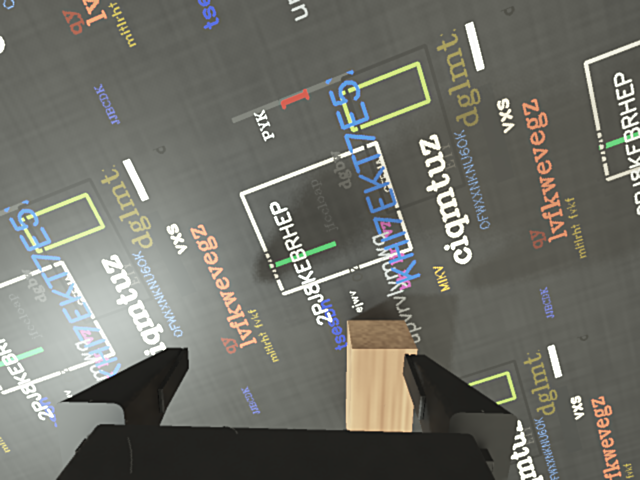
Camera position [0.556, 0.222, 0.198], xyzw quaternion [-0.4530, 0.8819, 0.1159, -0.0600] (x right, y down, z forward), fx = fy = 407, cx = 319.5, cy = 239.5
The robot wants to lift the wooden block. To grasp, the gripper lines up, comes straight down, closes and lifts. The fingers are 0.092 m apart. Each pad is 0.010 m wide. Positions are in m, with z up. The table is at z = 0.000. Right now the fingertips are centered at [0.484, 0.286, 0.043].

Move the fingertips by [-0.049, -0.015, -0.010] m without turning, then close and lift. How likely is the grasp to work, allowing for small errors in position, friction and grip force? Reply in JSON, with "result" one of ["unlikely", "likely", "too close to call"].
{"result": "unlikely"}

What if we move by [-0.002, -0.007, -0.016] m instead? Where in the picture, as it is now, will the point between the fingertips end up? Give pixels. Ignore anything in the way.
[313, 337]

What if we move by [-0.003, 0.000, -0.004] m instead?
[301, 361]
